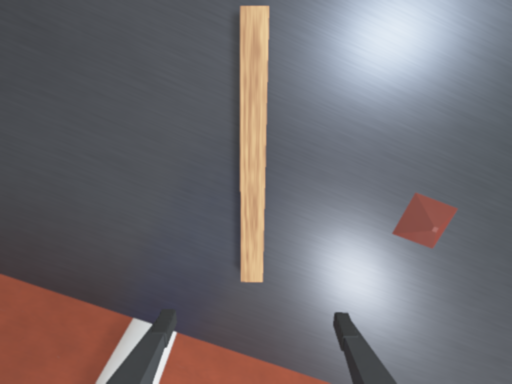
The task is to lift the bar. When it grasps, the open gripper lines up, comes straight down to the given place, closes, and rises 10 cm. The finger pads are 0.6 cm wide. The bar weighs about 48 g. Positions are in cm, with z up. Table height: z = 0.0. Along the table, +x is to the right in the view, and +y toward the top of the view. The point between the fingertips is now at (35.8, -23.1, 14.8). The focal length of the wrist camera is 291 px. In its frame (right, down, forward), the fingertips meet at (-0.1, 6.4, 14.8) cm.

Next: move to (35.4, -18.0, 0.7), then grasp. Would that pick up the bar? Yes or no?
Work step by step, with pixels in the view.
Open fingertips: (209, 161) and (296, 162)
Their height above the table: 0.7 cm
Way in: clear.
The fingers overlap it by 0.7 cm from their tips.
Width at the pads: 2.1 cm
Once gripped, the pads press on it head-on.
Weight: about 48 g
Center of mass: (253, 162), 0.0 cm horizontally from the middle of where it's gripped
The pads can hold that.
Answer: Yes

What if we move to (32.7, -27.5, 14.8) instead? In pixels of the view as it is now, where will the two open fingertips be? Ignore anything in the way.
(128, 379) and (271, 382)

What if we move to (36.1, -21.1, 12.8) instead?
(190, 259) and (334, 261)
